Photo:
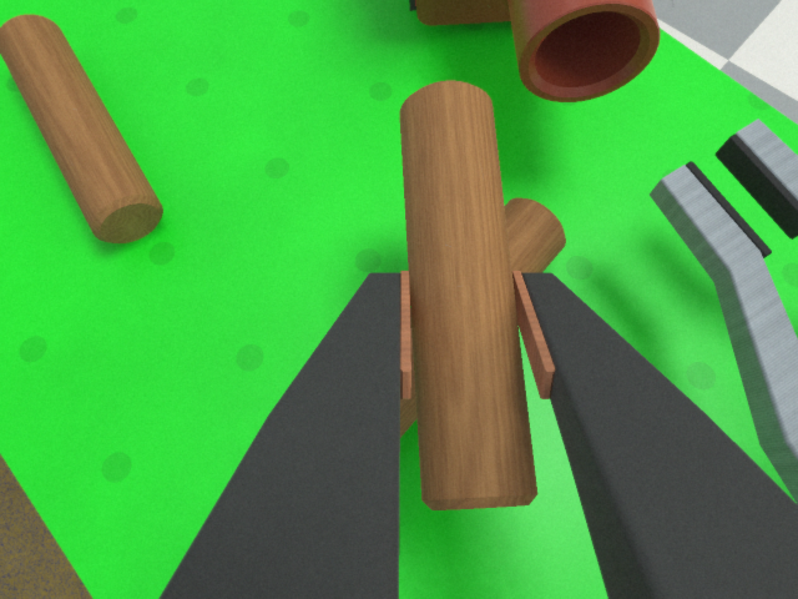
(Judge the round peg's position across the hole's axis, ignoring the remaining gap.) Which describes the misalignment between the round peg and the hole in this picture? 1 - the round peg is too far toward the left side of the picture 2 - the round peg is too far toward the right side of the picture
1

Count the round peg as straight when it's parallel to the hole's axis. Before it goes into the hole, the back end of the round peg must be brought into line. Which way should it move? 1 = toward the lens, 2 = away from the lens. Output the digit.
1

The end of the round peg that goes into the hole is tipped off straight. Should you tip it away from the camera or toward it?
away

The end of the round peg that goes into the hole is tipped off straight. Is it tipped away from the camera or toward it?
toward

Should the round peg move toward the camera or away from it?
away
